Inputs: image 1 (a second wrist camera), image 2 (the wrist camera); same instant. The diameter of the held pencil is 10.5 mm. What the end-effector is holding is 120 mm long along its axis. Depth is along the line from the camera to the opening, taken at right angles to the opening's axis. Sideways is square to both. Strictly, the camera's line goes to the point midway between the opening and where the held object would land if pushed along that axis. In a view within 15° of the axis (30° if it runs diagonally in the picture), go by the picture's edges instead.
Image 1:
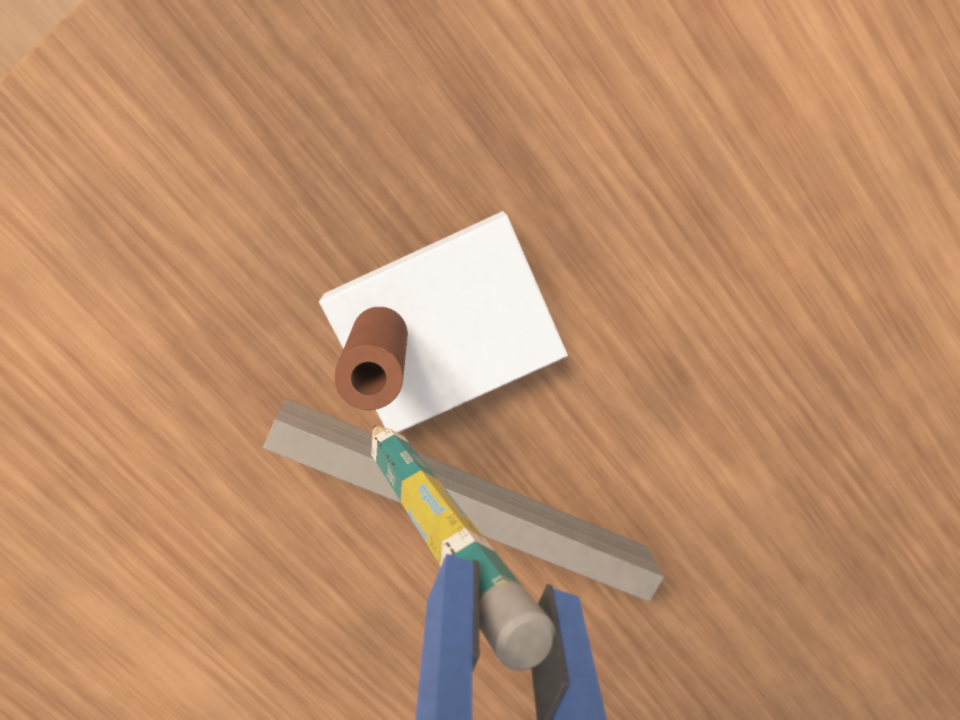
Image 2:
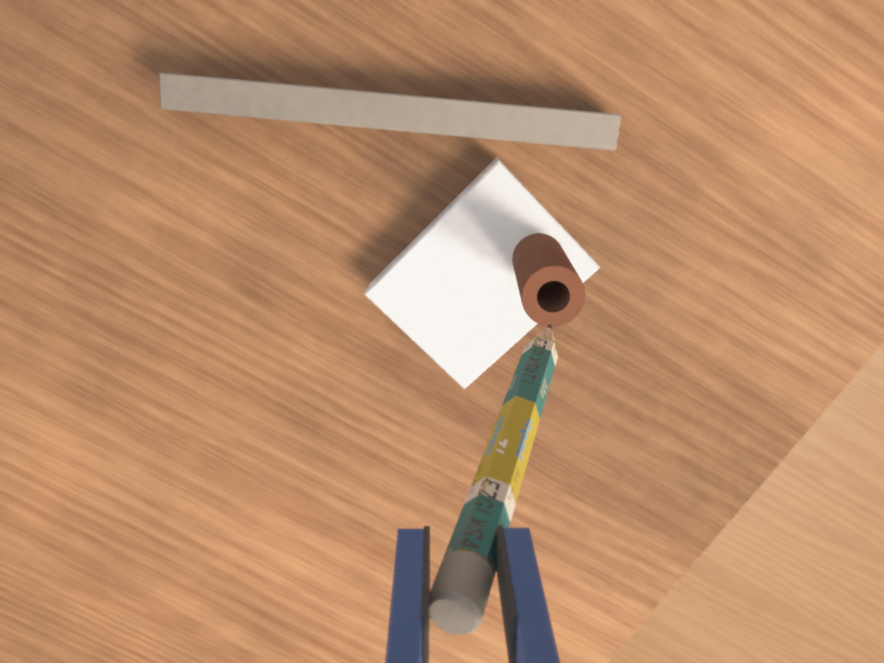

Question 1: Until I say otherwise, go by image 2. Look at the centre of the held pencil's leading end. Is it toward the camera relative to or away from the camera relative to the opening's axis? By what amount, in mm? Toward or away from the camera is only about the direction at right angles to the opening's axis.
Toward, 3.3 mm
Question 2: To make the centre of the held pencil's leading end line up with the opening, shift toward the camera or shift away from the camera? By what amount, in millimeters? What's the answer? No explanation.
Away, 3.3 mm
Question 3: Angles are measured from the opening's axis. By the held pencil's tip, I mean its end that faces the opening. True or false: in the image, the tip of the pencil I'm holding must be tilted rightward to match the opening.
False
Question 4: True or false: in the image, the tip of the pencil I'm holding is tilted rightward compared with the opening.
True
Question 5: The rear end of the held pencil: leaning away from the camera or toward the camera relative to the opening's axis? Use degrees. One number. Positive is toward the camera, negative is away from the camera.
-3
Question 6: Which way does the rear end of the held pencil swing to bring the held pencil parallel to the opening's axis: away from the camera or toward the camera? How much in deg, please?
Toward, 3 degrees
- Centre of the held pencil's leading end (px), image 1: (374, 427)
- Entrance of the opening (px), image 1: (368, 378)
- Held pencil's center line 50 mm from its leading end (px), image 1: (416, 486)
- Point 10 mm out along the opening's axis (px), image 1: (366, 387)
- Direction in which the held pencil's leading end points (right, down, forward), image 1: [-0.34, -0.21, 0.92]
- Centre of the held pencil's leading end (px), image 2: (549, 325)
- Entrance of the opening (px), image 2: (553, 296)
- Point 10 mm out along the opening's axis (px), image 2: (556, 304)
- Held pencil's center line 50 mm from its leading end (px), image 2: (522, 407)
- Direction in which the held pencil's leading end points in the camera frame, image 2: [0.27, -0.44, 0.86]
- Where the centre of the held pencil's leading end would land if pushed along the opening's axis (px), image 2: (539, 293)
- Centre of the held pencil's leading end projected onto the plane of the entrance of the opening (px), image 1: (382, 386)
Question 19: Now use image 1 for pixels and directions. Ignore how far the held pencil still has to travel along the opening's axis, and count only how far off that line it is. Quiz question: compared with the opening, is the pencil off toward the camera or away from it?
Away from it
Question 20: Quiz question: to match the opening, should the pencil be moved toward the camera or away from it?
Toward it
